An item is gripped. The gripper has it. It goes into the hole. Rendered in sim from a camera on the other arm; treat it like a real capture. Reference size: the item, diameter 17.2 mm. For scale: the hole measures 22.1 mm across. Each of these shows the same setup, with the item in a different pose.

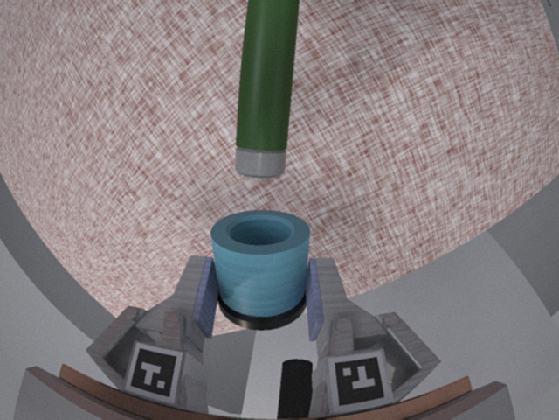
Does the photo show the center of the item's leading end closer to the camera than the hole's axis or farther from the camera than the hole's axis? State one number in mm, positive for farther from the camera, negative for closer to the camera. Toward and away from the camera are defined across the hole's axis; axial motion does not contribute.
3.6

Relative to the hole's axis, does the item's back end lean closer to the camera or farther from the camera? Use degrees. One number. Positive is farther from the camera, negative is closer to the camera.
-2

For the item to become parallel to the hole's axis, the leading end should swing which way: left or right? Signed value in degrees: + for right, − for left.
4

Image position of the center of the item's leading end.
[259, 172]

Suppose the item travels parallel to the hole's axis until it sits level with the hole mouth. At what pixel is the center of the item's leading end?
[260, 223]

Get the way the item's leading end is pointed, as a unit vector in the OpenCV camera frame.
[-0.08, 0.92, 0.38]

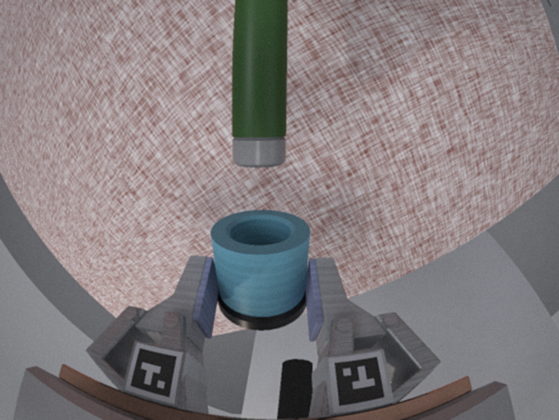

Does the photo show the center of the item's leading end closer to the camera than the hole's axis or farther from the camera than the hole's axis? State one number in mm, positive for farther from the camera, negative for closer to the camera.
0.0

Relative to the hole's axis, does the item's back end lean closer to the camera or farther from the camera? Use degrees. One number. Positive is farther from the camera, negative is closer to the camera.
0

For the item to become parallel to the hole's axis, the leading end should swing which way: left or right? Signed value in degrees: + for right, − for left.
0

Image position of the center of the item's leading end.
[259, 163]

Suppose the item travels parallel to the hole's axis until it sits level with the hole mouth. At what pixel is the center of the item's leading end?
[260, 227]

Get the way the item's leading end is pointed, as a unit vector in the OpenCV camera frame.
[-0.01, 0.93, 0.36]

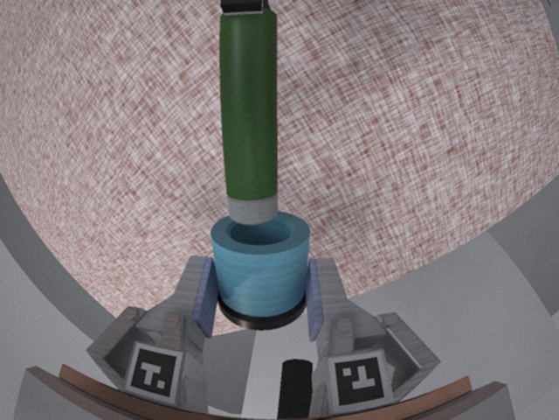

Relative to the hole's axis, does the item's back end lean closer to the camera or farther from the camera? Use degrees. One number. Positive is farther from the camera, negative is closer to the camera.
-4

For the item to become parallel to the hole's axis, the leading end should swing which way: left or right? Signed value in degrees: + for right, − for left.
-1

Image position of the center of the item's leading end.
[253, 214]

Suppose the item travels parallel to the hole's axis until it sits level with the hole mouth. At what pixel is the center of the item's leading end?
[253, 227]

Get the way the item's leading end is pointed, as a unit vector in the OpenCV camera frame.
[0.00, 0.90, 0.44]

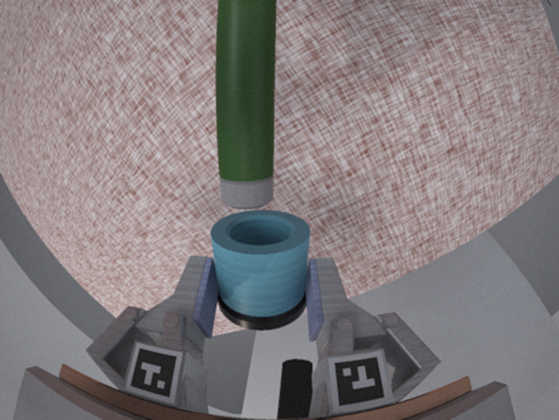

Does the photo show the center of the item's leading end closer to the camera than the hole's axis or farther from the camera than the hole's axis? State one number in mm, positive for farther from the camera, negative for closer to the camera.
-2.7

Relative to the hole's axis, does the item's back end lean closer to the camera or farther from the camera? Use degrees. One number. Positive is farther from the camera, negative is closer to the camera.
-4

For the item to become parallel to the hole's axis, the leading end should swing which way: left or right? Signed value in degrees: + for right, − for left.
0

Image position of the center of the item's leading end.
[247, 199]

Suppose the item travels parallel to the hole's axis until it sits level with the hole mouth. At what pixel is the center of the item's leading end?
[248, 231]

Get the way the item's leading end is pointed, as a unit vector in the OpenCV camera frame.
[-0.02, 0.90, 0.43]

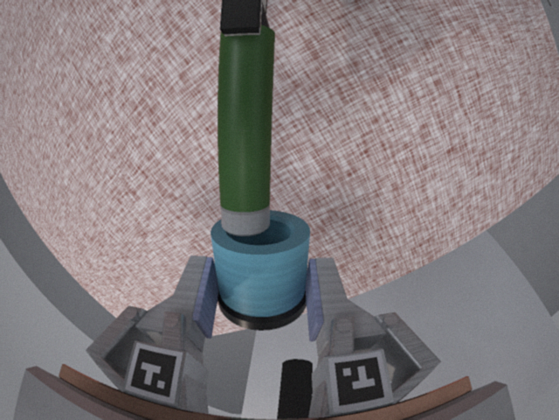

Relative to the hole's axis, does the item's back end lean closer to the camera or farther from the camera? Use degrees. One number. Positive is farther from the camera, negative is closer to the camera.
-1

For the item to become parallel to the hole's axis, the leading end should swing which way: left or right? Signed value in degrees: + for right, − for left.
1

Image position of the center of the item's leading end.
[245, 226]

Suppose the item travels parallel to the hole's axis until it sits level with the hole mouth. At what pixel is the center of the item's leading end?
[245, 227]

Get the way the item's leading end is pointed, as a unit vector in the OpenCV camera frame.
[-0.03, 0.92, 0.38]
